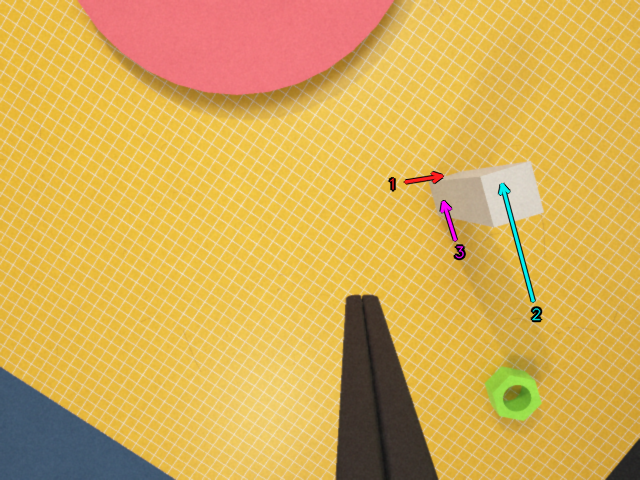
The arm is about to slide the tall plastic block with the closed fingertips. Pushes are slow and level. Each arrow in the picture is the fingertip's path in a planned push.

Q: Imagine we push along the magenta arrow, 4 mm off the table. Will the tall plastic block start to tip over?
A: No.
